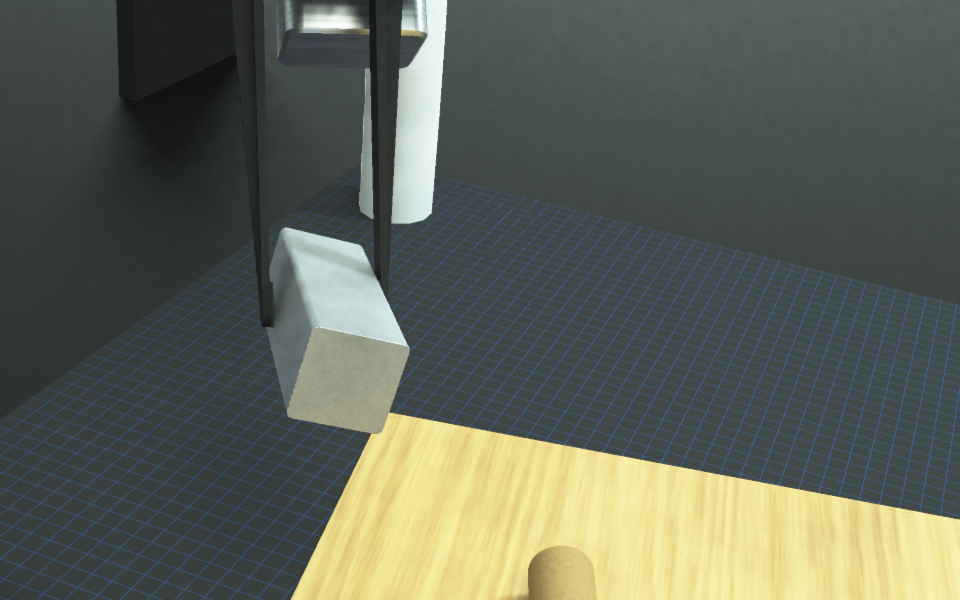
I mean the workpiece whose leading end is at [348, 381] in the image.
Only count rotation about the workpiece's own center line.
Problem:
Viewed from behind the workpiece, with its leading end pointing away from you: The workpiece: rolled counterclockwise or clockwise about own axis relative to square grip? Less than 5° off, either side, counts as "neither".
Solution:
counterclockwise
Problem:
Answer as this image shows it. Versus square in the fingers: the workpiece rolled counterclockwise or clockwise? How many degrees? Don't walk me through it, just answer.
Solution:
clockwise, 15°
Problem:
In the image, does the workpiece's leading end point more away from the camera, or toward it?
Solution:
toward
